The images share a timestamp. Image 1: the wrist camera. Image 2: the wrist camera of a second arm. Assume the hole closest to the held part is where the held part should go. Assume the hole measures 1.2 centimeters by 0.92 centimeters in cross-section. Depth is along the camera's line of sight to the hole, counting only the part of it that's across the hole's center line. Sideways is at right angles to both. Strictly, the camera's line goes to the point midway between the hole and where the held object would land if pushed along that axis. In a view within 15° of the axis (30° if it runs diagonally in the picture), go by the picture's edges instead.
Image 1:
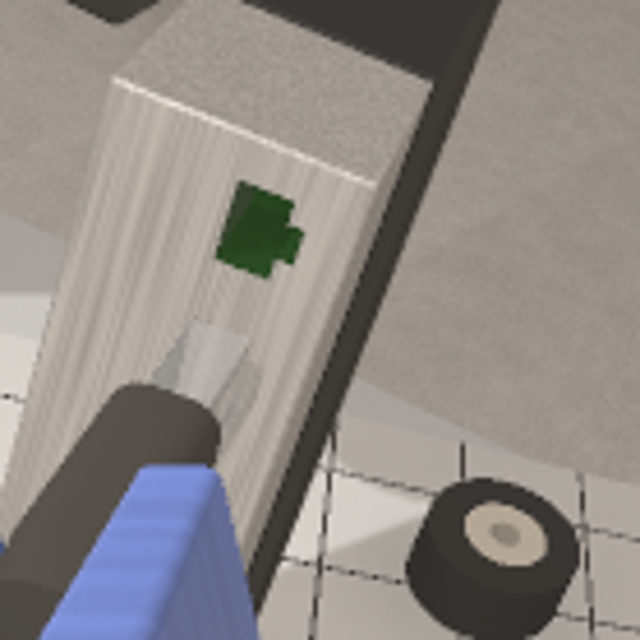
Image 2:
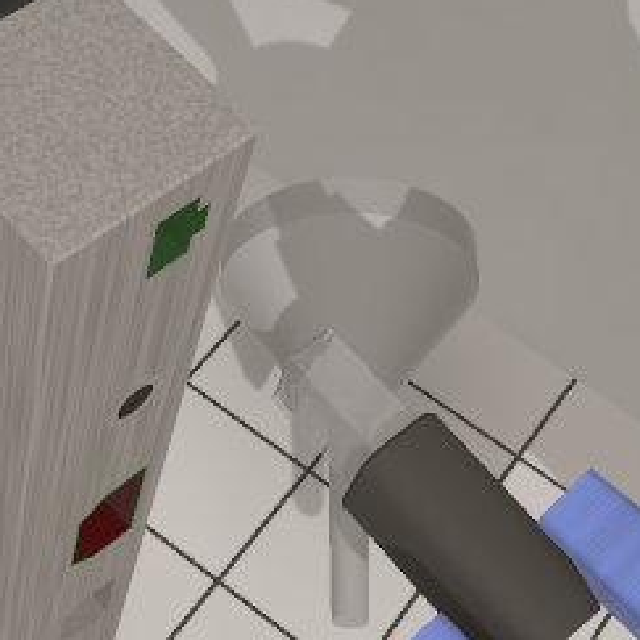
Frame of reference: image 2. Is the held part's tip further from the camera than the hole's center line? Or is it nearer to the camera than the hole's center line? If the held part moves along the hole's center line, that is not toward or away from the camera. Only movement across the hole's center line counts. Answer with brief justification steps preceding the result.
Image 2: tip at [299, 363], hole at [172, 238]
Image 1: tip at [213, 366], hole at [253, 230]
Let g be the gap along the axis, d the offset away from image 2's camera, and s the offset downward in image 2
s ≈ -0.1 mm
In image 2 it looks 21.2 mm out along the axis: 0.94 g + 0.35 d = 21.2
In image 1 it looks 4.2 mm across the axis (right is positive): 0.66 d - 0.75 s = 4.2
Solving: g = 20.2 mm, d = 6.2 mm
Final answer: Further

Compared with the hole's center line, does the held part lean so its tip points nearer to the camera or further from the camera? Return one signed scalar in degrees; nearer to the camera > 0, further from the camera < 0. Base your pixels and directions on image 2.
1

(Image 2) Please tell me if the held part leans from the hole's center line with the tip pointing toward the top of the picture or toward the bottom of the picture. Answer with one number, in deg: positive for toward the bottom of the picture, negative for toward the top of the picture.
-3

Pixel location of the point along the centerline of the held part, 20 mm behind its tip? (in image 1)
[140, 478]

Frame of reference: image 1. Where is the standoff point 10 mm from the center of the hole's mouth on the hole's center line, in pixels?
[227, 271]

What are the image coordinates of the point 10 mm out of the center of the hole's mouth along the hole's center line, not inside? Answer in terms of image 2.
[229, 294]

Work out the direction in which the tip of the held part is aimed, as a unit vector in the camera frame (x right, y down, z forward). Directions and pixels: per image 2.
[-0.62, -0.71, 0.34]

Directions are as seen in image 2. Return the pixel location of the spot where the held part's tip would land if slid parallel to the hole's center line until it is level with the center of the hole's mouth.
[186, 250]

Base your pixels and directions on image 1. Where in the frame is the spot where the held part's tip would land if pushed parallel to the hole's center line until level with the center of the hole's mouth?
[267, 276]

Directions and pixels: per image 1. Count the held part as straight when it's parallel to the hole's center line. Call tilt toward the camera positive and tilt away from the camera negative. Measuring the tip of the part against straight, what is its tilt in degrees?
+3°

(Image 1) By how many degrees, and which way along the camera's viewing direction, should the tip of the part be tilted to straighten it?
3° away from the camera
